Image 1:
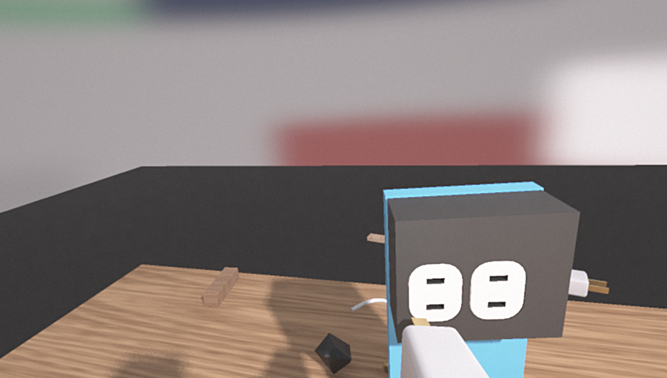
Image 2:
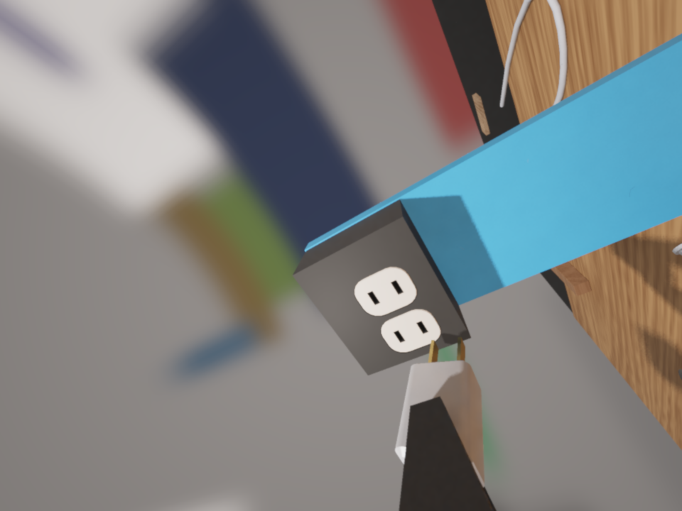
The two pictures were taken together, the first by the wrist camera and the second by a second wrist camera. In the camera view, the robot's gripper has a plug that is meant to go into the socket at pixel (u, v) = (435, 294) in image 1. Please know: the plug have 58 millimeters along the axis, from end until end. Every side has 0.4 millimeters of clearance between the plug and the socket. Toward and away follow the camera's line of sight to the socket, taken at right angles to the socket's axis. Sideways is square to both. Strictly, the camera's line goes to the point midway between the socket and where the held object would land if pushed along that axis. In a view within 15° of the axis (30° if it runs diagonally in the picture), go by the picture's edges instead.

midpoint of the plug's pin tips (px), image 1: x=417, y=333
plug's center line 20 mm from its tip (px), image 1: x=428, y=358
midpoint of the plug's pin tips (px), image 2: x=448, y=342
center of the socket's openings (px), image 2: x=410, y=332
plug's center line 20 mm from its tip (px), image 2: x=445, y=377
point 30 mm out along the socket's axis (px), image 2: x=416, y=379
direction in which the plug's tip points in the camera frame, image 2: [0.32, -0.51, 0.80]
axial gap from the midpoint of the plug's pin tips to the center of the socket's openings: 6 mm
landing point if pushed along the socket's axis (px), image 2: x=445, y=333
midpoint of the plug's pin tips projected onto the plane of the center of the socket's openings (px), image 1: x=414, y=323
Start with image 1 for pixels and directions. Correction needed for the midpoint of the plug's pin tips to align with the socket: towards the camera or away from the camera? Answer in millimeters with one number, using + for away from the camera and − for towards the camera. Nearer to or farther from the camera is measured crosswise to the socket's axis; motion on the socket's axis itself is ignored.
-12
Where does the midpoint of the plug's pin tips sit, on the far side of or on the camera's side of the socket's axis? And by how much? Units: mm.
far side, 12 mm
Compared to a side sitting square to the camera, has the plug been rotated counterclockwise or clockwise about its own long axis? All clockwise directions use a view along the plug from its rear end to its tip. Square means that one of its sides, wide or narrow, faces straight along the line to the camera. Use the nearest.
clockwise
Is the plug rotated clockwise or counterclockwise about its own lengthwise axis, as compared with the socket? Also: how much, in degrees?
clockwise, 6°
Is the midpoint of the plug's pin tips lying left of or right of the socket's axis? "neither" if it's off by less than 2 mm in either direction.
left
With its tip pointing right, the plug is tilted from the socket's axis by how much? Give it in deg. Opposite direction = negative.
-5
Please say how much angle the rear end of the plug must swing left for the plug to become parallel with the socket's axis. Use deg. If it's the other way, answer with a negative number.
5
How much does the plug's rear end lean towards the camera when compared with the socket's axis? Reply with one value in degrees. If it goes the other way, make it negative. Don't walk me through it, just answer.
13
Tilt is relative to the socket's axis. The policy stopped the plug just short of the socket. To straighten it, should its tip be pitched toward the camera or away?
Its tip should be pitched toward the camera.
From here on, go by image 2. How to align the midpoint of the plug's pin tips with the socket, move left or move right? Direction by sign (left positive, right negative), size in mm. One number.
17
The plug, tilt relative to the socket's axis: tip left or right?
right
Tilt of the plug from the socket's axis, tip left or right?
right
